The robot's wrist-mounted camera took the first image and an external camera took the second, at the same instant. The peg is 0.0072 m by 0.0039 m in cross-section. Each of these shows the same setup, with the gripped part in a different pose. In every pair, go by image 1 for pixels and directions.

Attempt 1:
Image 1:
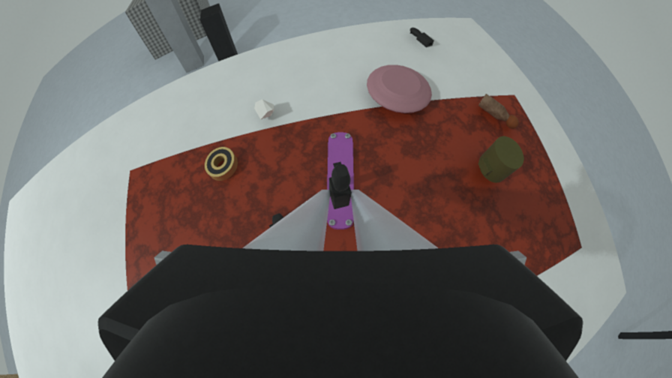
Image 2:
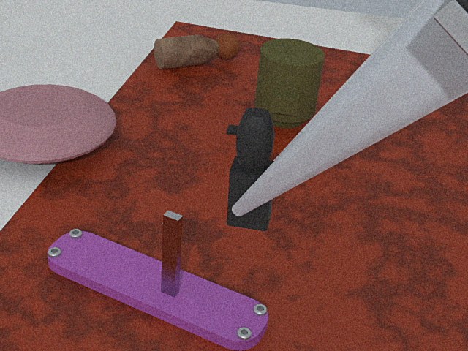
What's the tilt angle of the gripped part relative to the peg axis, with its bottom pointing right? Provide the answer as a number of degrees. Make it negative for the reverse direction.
-2.3

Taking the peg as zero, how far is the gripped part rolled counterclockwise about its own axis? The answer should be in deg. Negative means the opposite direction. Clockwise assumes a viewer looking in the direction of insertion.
15.8

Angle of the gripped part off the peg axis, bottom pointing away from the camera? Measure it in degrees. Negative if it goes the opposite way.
-3.0

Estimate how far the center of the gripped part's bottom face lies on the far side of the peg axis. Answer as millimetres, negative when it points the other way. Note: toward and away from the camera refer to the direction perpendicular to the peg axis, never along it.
-33.8
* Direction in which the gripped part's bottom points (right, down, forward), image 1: [-0.04, 0.39, 0.92]

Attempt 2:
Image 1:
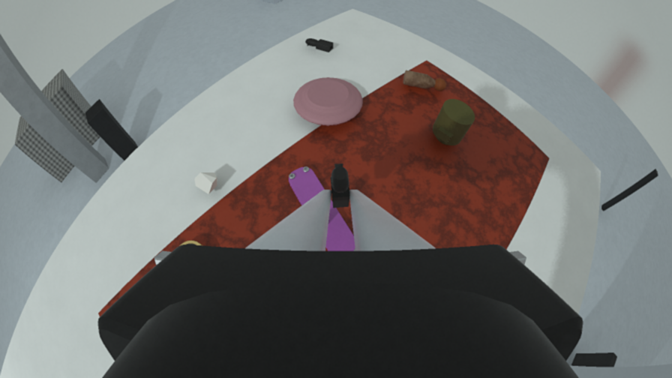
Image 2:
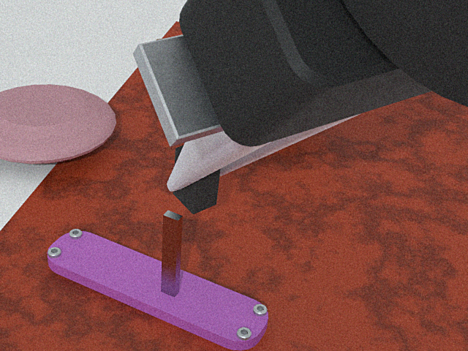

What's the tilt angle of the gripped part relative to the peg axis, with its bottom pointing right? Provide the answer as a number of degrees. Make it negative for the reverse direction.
2.1

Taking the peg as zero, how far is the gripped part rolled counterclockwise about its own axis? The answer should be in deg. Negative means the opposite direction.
-25.7

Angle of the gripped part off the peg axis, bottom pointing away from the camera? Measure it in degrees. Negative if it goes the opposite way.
5.6

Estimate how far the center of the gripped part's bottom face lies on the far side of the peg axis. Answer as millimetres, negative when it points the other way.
3.4
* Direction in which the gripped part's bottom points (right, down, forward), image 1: [0.00, 0.34, 0.94]

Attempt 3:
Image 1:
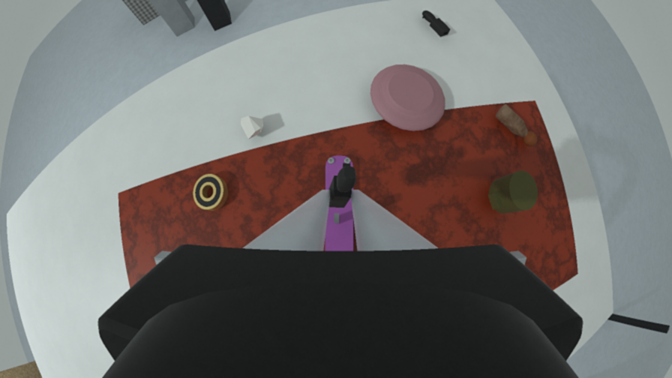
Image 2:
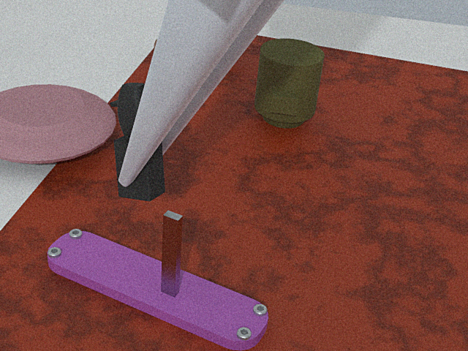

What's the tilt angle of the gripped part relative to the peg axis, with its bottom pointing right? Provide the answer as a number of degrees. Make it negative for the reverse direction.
-10.9

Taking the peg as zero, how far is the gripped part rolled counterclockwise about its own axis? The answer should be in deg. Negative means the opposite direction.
0.0

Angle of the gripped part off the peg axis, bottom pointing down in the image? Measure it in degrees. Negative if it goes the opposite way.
12.6

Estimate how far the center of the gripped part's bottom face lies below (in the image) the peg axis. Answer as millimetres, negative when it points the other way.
-15.2
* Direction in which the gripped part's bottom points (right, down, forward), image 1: [-0.19, 0.35, 0.92]
